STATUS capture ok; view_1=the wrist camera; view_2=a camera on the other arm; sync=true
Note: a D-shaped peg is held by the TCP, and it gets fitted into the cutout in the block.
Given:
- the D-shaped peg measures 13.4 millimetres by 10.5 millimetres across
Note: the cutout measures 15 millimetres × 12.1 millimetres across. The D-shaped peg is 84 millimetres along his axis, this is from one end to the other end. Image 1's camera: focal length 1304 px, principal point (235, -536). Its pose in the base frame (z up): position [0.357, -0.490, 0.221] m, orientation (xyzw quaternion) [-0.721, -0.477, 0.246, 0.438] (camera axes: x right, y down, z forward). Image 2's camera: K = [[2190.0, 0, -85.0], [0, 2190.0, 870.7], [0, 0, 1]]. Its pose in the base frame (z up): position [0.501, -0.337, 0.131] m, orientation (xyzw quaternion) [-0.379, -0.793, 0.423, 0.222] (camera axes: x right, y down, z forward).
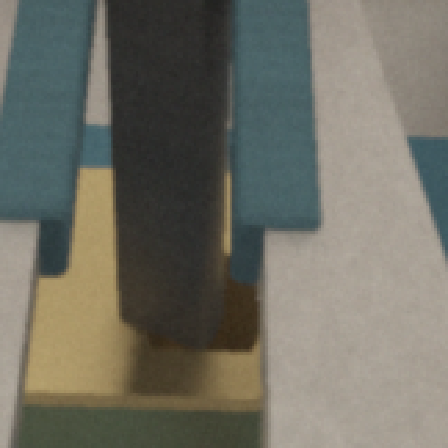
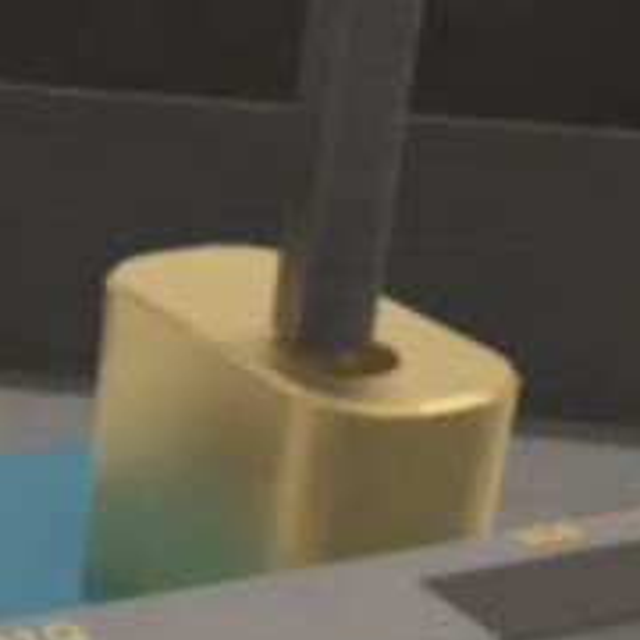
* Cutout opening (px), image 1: (203, 309)
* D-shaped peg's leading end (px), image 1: (171, 304)
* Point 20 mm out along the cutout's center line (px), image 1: (211, 218)
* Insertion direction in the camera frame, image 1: [-0.06, 0.87, 0.50]
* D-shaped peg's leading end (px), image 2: (315, 336)
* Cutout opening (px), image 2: (335, 354)
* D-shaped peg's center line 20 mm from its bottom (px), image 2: (337, 158)
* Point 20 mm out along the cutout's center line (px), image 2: (360, 177)
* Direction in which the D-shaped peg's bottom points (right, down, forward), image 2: [-0.03, 0.87, 0.50]
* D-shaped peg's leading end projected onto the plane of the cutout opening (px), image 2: (314, 342)
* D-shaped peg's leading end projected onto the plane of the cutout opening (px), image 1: (170, 307)
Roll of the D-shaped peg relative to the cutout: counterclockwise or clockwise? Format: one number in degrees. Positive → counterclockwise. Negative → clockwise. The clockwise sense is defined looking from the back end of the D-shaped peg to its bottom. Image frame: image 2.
-20
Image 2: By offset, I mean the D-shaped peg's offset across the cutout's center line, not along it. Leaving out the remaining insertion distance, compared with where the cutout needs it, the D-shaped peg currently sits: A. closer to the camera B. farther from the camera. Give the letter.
B
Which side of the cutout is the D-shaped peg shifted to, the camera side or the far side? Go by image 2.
The far side, 3.3 mm.
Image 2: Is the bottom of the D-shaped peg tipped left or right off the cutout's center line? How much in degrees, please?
1 degree right
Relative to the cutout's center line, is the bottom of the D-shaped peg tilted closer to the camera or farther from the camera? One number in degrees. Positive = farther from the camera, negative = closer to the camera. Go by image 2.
-3
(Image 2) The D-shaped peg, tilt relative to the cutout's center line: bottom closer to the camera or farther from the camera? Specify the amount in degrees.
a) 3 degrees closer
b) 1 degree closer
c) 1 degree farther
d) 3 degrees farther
a
